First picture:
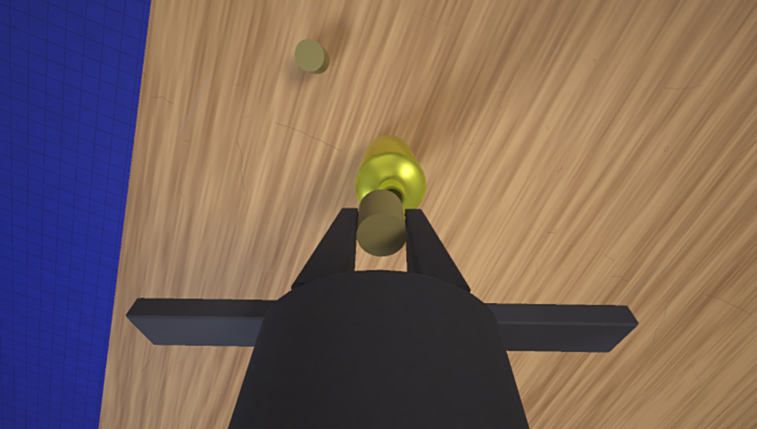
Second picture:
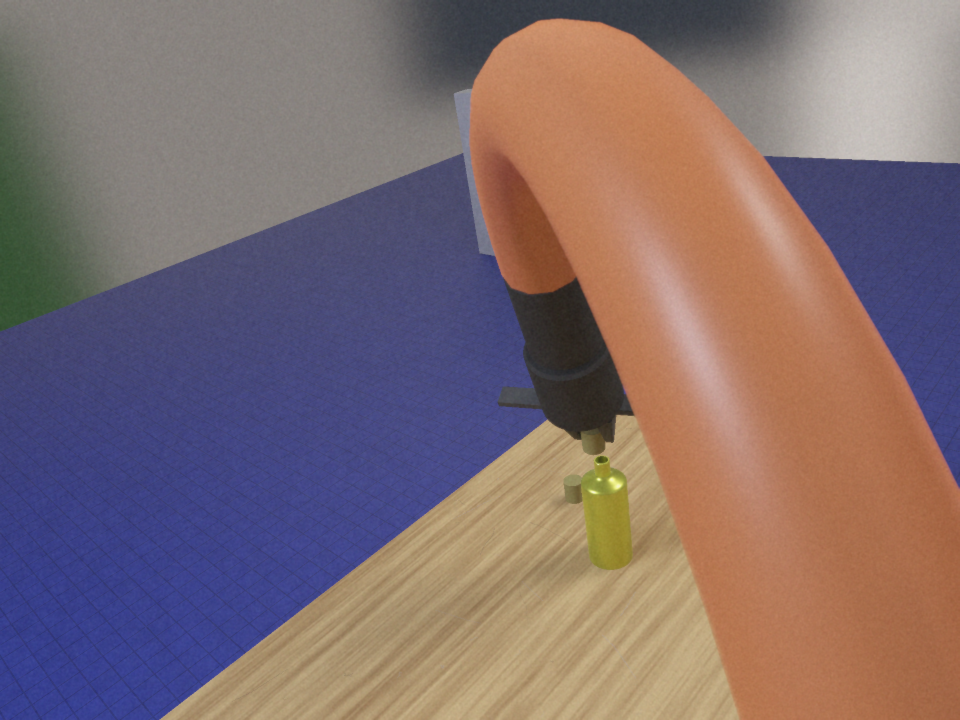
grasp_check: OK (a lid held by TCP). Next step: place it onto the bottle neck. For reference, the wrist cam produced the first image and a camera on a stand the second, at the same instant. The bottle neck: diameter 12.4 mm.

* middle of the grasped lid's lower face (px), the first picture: (380, 209)
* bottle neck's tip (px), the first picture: (391, 199)
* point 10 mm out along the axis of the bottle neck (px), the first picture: (392, 206)
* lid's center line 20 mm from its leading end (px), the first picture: (381, 234)
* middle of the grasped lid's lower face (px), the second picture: (594, 447)
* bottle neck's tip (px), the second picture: (601, 459)
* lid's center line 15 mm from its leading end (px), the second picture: (592, 433)
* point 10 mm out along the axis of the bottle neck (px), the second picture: (600, 449)
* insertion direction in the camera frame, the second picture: [0.15, 0.88, 0.46]
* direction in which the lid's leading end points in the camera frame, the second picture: [0.17, 0.80, 0.57]
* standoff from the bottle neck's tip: 11.6 mm
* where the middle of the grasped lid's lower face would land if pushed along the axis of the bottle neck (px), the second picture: (595, 459)
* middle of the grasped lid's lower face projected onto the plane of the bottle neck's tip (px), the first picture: (380, 200)
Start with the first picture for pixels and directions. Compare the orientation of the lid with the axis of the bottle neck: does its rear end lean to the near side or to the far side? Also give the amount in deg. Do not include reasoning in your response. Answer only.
far side, 8°
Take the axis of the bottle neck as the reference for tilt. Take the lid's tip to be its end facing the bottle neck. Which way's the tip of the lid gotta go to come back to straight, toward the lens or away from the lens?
Away
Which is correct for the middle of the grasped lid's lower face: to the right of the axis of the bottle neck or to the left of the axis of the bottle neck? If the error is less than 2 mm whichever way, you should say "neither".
left
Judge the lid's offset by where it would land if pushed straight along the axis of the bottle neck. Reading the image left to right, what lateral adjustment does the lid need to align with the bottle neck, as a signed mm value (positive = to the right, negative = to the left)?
+4.9 mm
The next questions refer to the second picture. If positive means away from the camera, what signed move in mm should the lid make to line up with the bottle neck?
-0.9 mm
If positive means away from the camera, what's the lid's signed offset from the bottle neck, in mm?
+0.9 mm
